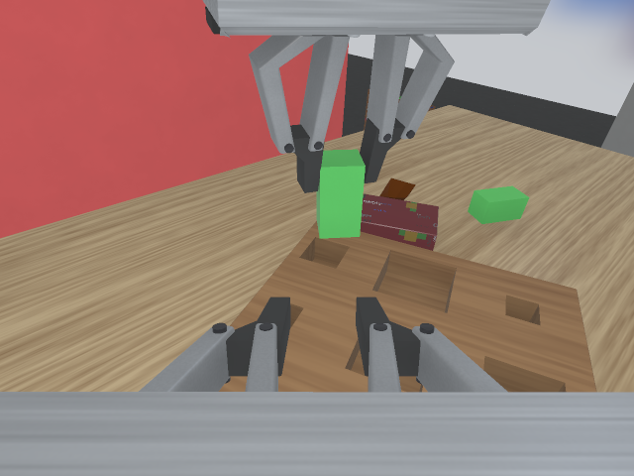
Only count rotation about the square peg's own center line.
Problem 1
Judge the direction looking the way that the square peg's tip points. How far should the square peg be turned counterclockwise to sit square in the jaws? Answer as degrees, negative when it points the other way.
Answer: 17.9
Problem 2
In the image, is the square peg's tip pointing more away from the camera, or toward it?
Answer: away
